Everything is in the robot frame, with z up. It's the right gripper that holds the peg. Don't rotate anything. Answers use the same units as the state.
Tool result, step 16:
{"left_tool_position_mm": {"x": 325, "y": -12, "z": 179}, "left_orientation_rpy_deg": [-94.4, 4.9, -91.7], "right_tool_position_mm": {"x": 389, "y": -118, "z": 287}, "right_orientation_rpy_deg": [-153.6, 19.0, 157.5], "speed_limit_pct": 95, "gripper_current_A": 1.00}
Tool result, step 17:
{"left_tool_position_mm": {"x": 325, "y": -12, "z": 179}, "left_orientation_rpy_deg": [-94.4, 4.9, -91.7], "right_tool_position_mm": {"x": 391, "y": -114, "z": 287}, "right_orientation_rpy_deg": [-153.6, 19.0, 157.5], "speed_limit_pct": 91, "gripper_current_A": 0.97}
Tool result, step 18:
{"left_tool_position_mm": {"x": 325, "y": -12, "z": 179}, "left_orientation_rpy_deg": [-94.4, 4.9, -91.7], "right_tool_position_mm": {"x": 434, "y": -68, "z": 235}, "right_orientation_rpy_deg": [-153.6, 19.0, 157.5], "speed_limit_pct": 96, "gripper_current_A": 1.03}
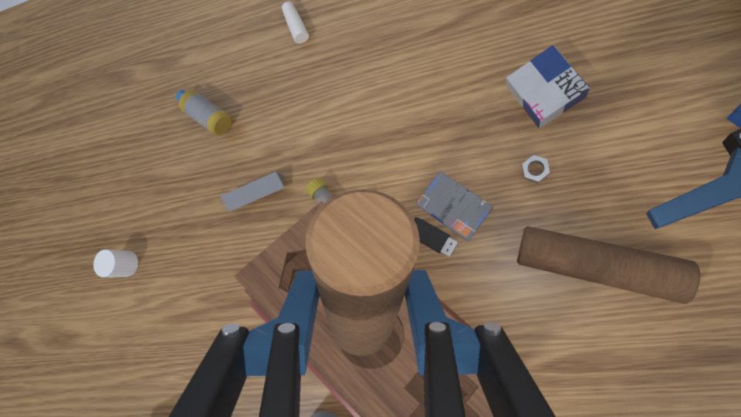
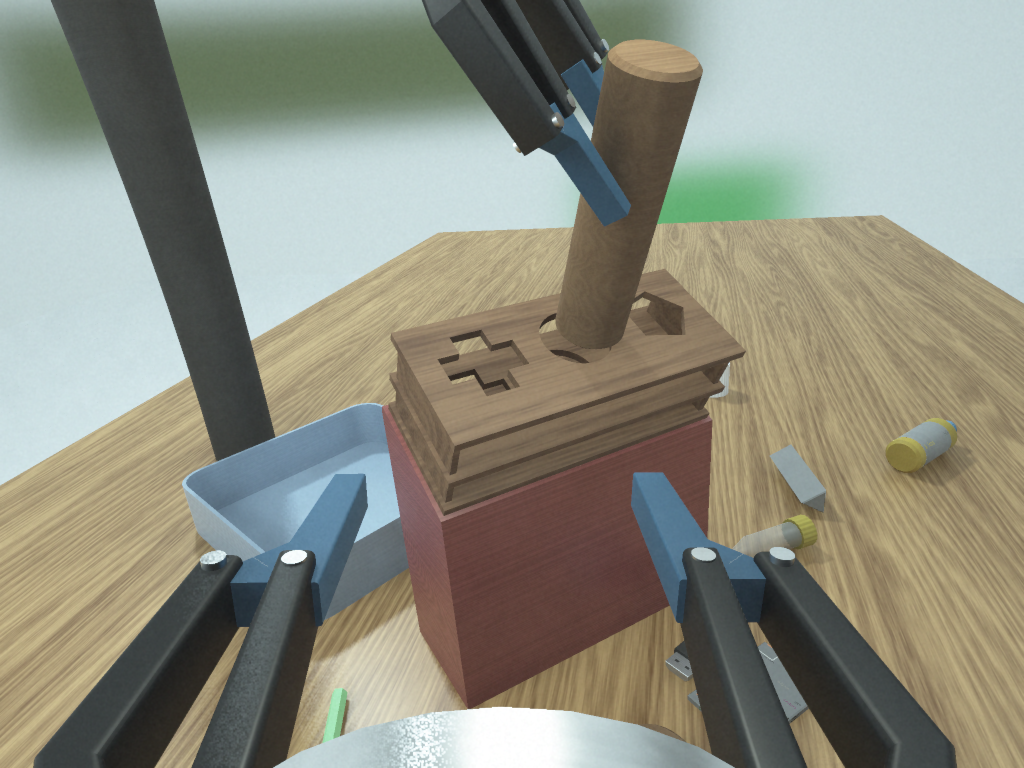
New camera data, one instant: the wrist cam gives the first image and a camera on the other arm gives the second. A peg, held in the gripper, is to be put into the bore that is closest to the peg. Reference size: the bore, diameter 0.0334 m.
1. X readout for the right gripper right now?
434

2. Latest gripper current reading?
1.03 A
